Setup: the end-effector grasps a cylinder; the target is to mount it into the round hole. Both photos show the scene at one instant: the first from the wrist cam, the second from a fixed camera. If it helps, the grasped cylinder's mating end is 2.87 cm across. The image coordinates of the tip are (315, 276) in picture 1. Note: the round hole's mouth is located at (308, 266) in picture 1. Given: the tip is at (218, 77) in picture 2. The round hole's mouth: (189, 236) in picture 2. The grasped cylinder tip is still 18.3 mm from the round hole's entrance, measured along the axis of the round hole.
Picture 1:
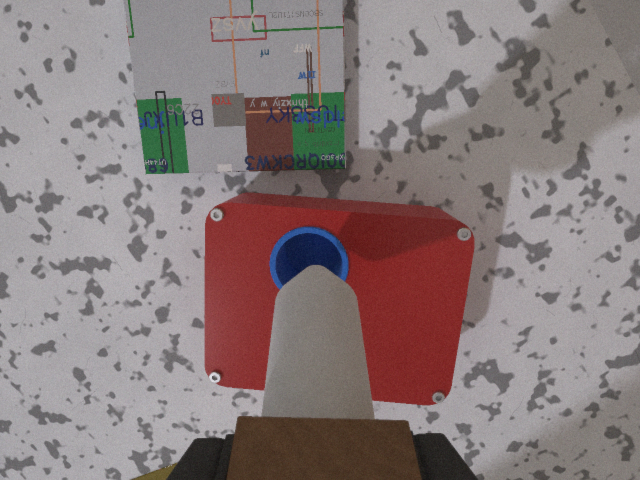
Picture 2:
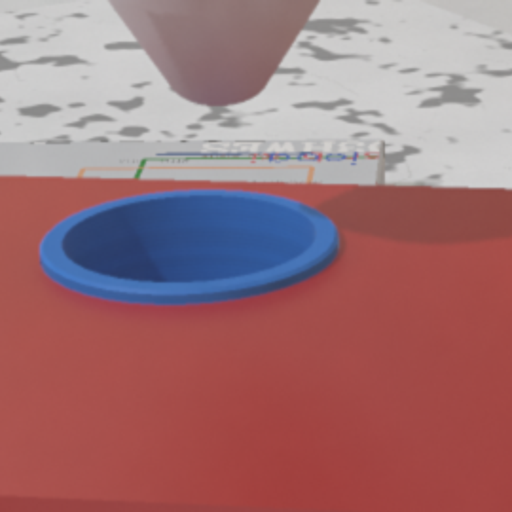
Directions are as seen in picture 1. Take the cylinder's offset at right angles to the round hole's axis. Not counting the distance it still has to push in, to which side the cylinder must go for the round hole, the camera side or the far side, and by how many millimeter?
To the far side, 2.2 mm.

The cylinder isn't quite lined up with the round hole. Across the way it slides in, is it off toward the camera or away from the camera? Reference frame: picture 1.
toward

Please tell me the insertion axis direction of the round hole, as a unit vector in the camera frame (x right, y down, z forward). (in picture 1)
[0.05, -0.23, 0.97]

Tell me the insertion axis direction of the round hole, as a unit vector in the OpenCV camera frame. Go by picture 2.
[0.02, 0.90, 0.43]

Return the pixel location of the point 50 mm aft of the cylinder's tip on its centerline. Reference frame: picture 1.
(317, 385)

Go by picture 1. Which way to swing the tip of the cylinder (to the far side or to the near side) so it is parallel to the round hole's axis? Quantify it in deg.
far side, 17°

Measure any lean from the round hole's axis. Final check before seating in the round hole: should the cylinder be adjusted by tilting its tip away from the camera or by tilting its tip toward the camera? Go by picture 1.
It should be adjusted by tilting its tip 17° away from the camera.

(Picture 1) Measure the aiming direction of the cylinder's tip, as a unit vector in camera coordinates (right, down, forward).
[-0.02, -0.53, 0.85]

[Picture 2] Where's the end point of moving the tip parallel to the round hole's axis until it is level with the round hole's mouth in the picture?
(226, 232)

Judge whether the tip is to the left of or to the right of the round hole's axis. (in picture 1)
right

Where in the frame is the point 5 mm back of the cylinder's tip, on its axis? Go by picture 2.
(217, 38)

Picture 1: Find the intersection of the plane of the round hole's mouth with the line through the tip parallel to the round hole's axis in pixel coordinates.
(318, 263)

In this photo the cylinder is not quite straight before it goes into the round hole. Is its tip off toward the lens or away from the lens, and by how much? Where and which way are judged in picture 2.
Away from the lens, 19°

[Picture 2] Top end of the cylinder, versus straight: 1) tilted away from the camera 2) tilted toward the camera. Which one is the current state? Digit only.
2
